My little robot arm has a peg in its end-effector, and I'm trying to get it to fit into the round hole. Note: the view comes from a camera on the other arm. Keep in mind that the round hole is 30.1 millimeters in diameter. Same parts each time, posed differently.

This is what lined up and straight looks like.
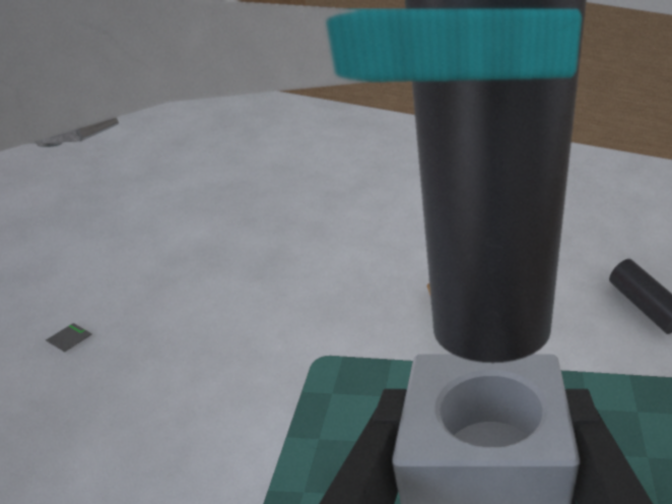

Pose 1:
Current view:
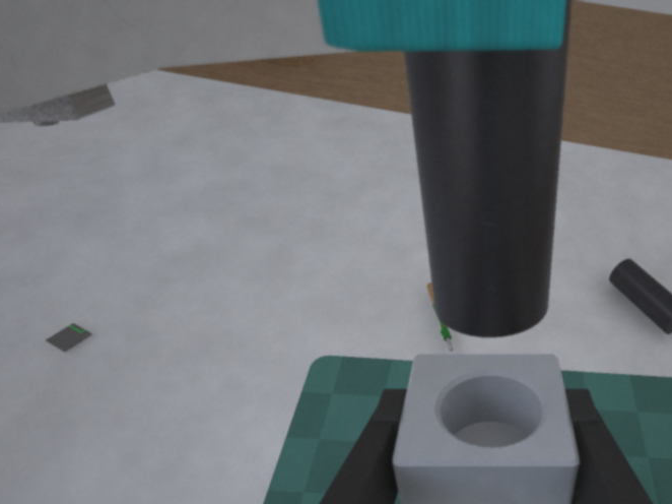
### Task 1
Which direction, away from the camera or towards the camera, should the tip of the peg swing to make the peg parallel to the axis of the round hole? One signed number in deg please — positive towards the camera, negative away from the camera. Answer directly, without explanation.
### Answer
+3

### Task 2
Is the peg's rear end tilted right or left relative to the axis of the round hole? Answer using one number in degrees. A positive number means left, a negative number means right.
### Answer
+1

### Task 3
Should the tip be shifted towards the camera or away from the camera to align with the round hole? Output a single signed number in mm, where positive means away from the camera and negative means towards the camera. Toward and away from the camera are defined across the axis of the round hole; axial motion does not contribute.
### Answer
-6.9
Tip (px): (491, 303)
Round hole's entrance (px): (491, 404)
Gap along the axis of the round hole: 30.1 mm

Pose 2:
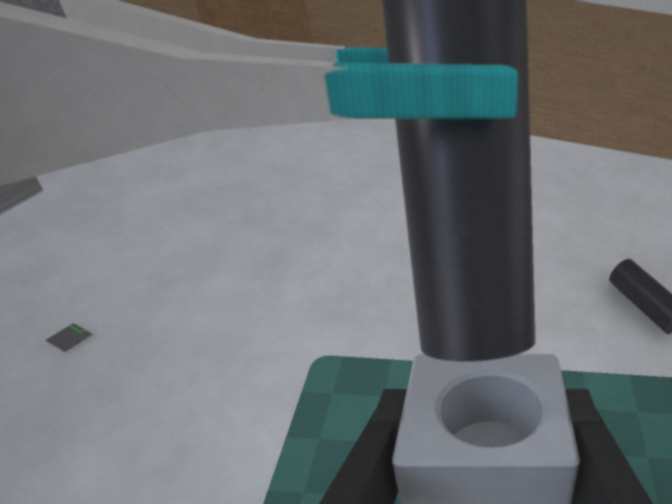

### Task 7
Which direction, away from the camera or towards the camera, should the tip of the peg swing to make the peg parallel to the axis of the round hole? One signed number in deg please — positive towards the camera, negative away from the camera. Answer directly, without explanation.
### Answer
-19

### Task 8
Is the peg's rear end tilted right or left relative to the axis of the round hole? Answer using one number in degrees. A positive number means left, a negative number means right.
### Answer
+3

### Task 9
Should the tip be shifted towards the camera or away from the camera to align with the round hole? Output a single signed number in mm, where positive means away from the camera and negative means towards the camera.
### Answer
+0.6
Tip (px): (478, 343)
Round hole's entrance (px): (491, 404)
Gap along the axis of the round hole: 22.5 mm

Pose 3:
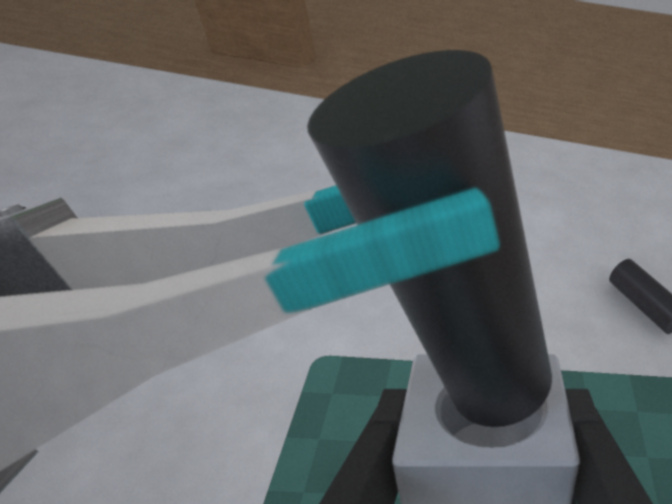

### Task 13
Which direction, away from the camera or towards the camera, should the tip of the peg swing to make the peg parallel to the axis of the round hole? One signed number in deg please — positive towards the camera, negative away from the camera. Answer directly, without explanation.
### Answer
+15

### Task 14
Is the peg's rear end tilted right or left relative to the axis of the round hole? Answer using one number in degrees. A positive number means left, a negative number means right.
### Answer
+13

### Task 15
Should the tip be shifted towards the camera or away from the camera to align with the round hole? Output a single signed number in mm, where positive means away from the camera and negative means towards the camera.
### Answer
-3.2
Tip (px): (500, 381)
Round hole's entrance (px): (491, 404)
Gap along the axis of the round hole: 6.3 mm

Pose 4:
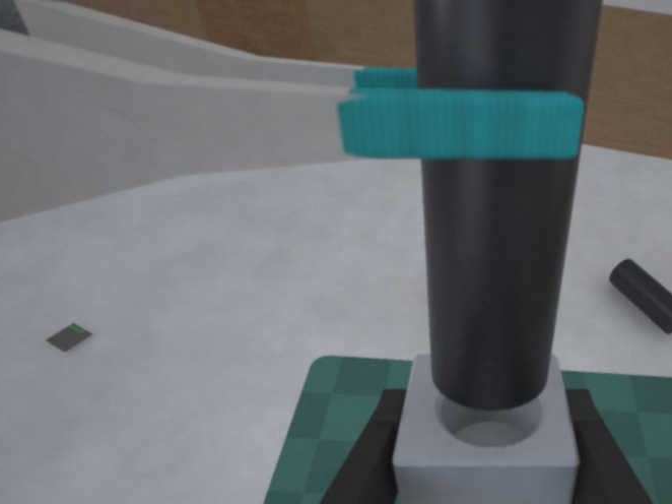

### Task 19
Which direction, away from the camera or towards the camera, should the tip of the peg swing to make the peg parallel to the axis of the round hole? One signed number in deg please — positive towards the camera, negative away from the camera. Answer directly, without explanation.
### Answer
-2

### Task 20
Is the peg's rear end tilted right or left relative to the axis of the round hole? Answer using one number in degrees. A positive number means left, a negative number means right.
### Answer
-2

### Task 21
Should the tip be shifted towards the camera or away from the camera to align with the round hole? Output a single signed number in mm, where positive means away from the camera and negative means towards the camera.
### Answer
+6.1
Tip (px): (489, 371)
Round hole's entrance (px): (491, 404)
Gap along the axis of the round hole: 17.5 mm

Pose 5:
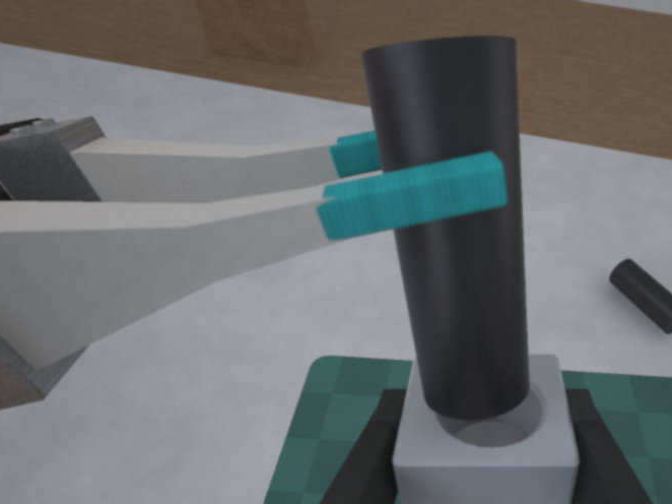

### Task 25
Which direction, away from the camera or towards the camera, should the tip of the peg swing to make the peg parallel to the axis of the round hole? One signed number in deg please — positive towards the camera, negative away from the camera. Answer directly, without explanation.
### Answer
-8

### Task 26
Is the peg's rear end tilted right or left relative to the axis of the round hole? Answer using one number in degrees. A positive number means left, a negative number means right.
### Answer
+5

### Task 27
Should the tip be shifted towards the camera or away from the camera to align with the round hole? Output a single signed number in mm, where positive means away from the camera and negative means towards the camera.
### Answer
+0.7
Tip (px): (476, 387)
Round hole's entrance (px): (491, 404)
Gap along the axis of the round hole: 7.2 mm

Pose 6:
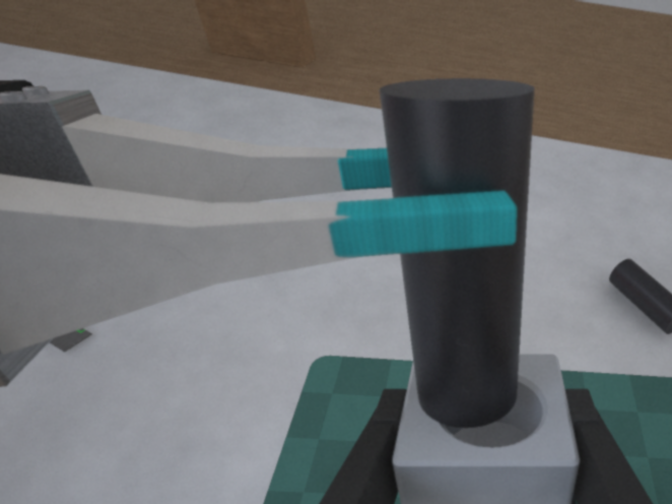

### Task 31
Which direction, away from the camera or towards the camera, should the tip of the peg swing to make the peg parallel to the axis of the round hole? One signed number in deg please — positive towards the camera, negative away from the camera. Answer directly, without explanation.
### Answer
0

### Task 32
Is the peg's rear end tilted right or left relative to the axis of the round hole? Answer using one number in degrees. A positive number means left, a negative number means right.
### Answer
0

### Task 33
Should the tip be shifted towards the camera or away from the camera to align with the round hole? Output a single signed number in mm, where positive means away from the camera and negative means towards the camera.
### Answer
-5.6
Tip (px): (467, 392)
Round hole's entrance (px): (491, 404)
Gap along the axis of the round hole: 0.2 mm

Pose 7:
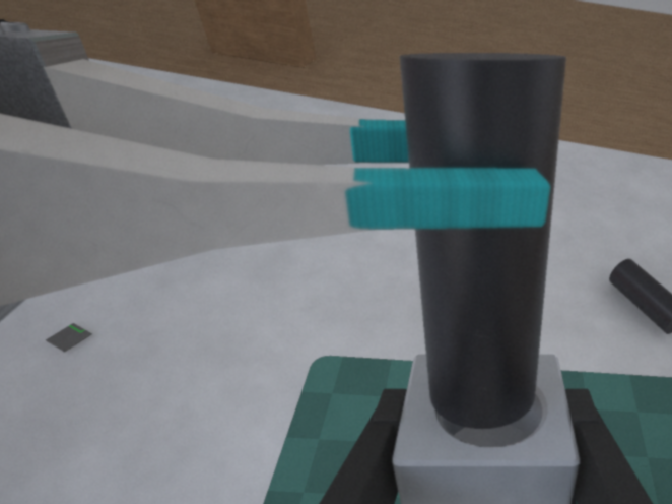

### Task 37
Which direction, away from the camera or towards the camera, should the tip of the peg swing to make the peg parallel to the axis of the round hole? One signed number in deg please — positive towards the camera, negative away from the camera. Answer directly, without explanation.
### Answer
-2

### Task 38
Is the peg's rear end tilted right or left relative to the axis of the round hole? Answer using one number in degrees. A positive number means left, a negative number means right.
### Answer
0

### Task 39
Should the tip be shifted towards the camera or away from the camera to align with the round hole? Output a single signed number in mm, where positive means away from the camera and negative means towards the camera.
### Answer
+0.5
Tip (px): (482, 391)
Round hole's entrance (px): (491, 404)
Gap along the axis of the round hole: 5.5 mm
